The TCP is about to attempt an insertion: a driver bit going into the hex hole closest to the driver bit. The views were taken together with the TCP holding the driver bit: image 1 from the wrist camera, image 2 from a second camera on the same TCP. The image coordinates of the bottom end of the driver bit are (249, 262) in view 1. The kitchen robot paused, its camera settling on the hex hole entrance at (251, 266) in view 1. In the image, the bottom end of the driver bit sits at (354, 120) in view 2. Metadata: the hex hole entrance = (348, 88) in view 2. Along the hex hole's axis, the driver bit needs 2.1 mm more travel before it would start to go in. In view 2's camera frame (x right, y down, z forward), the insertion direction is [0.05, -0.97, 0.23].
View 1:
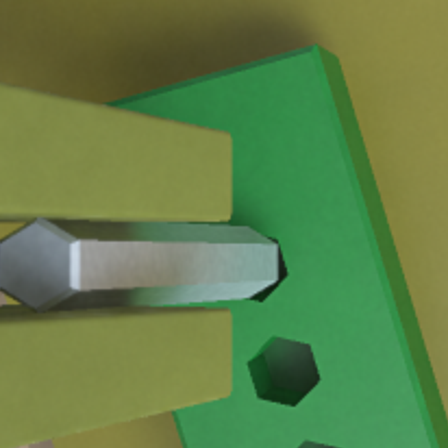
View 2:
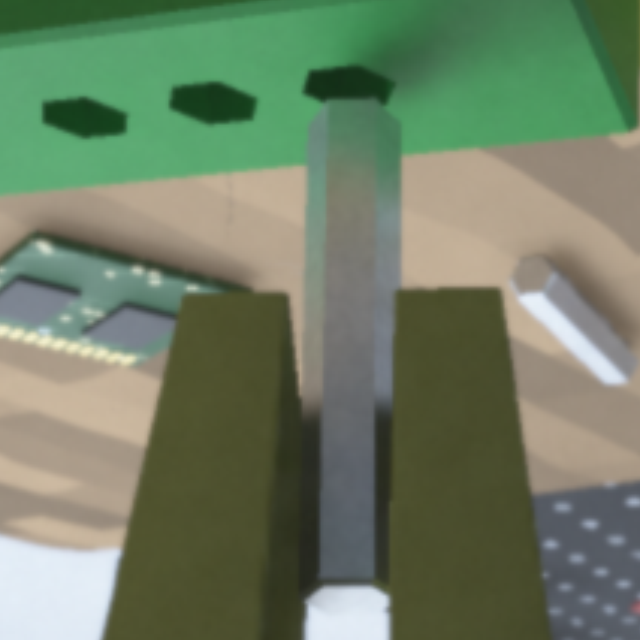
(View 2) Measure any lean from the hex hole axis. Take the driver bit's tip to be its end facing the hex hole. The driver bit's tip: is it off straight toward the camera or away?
Away, by 11°.
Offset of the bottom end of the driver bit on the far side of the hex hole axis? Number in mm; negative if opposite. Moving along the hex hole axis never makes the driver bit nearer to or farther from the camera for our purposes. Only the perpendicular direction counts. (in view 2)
0.2
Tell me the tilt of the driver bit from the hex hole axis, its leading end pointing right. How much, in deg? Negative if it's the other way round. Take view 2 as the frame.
-2
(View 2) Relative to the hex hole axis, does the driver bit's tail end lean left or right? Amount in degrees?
2° right
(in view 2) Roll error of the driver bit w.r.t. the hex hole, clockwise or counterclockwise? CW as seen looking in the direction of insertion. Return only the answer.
Clockwise
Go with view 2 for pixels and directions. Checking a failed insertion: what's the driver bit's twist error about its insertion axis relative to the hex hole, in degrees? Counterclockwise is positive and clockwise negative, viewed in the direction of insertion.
-16°
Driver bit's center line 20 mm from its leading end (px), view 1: (138, 263)
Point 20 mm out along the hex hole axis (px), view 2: (330, 382)
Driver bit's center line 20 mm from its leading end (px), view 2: (351, 394)
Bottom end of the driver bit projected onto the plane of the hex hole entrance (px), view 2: (356, 90)
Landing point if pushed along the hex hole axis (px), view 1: (254, 260)
